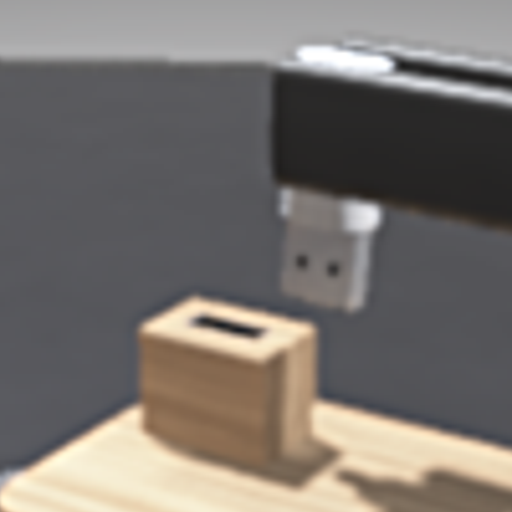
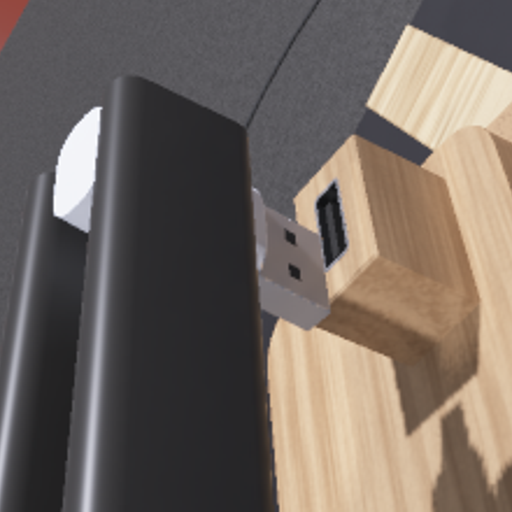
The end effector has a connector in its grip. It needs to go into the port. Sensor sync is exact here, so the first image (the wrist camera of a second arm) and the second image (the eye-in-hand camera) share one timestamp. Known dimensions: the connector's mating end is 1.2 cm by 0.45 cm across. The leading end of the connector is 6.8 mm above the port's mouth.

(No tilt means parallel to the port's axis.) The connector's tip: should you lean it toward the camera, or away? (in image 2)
toward
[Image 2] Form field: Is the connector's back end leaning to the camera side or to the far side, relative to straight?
The back end leans 4° to the camera side.
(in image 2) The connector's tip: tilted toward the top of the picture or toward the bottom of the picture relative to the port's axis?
Down
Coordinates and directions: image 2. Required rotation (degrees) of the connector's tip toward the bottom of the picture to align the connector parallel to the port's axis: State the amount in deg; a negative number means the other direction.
-3
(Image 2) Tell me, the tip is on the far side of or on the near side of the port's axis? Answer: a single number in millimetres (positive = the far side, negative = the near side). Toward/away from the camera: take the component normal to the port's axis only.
-13.1
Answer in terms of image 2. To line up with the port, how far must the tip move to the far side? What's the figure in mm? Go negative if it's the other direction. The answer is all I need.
+13.1
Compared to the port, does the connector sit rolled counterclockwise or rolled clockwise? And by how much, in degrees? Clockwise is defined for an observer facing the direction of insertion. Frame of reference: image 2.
1 degree clockwise
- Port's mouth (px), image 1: [227, 327]
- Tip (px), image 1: [321, 299]
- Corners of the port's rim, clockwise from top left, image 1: [185, 323], [203, 314], [270, 330], [253, 340]
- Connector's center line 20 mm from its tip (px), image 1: [334, 168]
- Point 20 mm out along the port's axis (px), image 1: [228, 202]
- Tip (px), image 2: [314, 282]
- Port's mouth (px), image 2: [331, 223]
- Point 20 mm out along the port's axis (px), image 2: [213, 169]
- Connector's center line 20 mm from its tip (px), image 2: [190, 218]
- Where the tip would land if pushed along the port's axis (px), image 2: [357, 300]
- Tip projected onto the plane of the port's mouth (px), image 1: [320, 342]
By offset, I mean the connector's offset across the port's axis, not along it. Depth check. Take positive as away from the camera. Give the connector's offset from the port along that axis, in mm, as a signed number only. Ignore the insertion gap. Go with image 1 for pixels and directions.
-5.4
